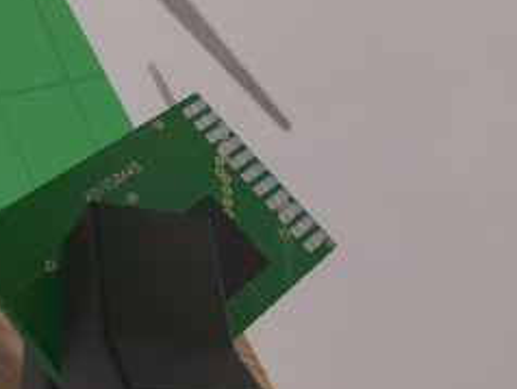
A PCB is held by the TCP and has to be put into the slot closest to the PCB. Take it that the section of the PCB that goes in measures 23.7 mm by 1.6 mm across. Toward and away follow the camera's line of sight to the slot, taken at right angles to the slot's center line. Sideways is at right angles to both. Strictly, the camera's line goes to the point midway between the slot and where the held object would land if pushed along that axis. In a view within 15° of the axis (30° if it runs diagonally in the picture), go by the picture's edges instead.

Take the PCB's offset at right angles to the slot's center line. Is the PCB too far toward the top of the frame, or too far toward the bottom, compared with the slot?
Too far toward the bottom
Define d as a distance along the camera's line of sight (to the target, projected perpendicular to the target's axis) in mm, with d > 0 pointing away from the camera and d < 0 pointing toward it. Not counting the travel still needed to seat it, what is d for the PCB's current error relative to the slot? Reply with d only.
-15
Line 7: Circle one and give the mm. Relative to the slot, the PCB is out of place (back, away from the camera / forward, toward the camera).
Forward, toward the camera, 15 mm
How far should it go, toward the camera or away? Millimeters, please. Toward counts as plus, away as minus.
-15 mm
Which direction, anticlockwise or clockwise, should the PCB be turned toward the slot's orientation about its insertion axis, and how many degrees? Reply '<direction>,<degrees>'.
clockwise,22
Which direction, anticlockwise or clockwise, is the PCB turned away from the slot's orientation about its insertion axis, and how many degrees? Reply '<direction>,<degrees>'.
anticlockwise,22
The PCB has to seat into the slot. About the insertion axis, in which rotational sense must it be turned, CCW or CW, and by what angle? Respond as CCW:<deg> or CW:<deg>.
CW:22
